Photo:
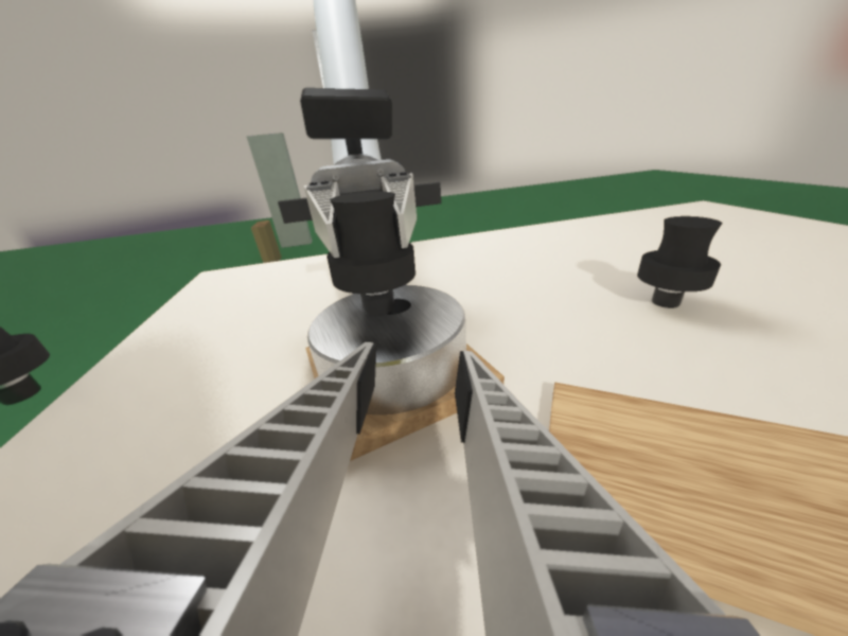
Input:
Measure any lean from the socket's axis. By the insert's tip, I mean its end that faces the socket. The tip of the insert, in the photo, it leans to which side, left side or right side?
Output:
left
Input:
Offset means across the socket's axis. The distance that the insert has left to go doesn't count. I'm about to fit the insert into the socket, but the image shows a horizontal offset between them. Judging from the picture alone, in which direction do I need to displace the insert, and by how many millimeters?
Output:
Right, 9.2 mm.
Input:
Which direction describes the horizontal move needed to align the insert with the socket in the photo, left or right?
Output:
Right
